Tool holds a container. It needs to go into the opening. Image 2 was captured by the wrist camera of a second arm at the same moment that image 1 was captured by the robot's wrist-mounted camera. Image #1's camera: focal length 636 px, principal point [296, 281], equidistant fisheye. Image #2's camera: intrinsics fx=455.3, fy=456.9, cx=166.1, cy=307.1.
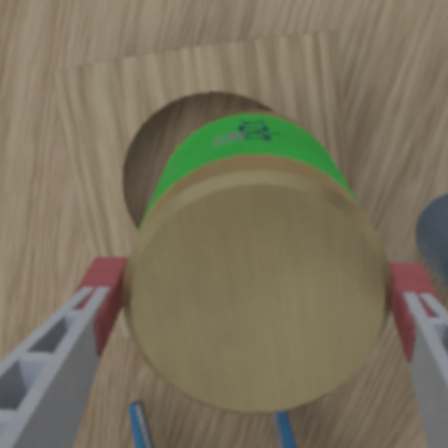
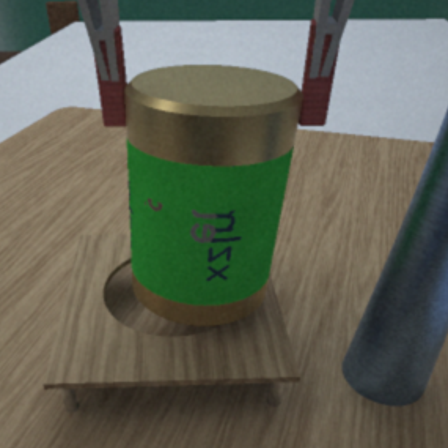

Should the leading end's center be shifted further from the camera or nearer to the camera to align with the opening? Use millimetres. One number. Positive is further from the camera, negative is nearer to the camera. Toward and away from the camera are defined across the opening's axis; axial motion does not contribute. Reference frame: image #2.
+3

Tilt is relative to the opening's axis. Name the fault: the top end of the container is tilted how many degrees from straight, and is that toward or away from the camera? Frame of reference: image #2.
2 degrees away from the camera

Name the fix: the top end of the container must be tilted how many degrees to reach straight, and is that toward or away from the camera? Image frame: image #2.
2 degrees toward the camera

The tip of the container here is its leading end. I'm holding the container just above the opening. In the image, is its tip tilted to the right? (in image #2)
No

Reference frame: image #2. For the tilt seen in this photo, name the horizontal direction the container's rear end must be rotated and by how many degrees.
Left, 3°
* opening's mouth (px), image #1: [215, 185]
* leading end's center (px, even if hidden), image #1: [250, 195]
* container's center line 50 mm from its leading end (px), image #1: [254, 259]
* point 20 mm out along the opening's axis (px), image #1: [210, 208]
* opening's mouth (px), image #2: [173, 287]
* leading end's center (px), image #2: [198, 285]
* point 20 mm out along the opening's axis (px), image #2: [171, 245]
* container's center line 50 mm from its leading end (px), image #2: [207, 163]
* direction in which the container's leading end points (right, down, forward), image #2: [-0.02, 0.78, 0.63]
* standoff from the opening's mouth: 3 mm
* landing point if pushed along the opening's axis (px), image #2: [198, 291]
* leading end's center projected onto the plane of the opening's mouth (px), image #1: [250, 192]
